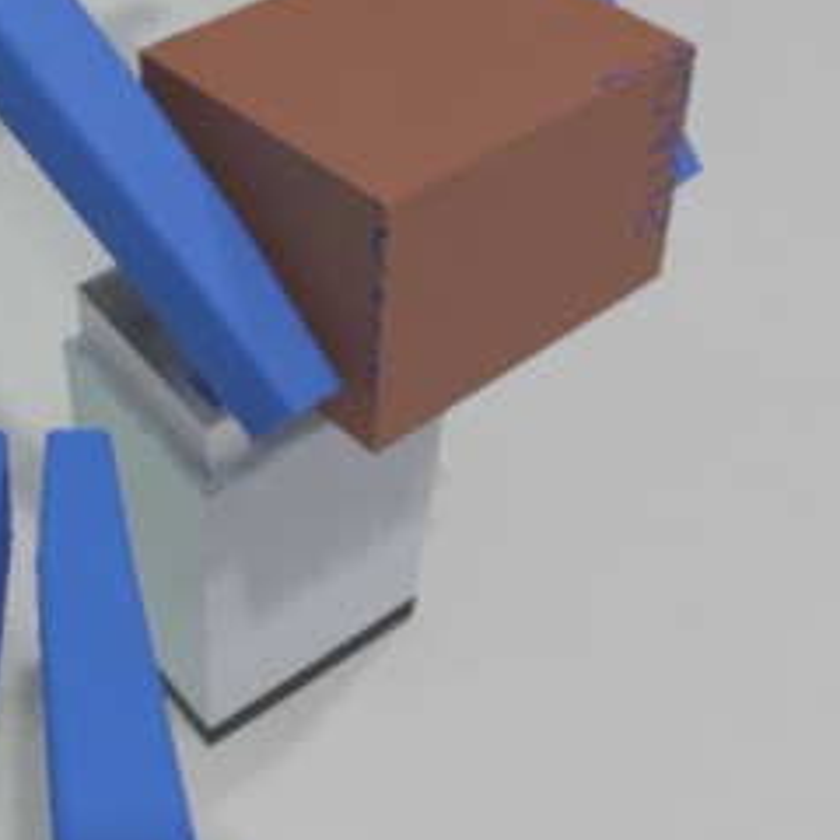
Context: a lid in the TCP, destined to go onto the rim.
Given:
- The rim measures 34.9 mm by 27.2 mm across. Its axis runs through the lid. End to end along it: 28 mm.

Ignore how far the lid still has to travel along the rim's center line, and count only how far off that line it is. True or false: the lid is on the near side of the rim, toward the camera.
True

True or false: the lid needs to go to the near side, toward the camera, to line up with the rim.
False

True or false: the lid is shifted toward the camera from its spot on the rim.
True

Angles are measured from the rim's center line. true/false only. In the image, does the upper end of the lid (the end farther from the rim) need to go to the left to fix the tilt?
false

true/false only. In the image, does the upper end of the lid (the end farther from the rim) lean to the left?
true

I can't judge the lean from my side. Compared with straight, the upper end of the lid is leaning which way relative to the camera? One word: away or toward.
away

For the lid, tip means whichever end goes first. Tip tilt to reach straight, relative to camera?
9.0° away from the camera.

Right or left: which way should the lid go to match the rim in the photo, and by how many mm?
Left, 16.6 mm

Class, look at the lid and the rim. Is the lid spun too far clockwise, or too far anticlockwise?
anticlockwise

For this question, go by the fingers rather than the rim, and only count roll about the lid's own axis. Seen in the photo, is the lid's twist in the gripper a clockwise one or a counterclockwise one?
It's a counterclockwise twist.

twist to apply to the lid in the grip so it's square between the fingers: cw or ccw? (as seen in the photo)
cw
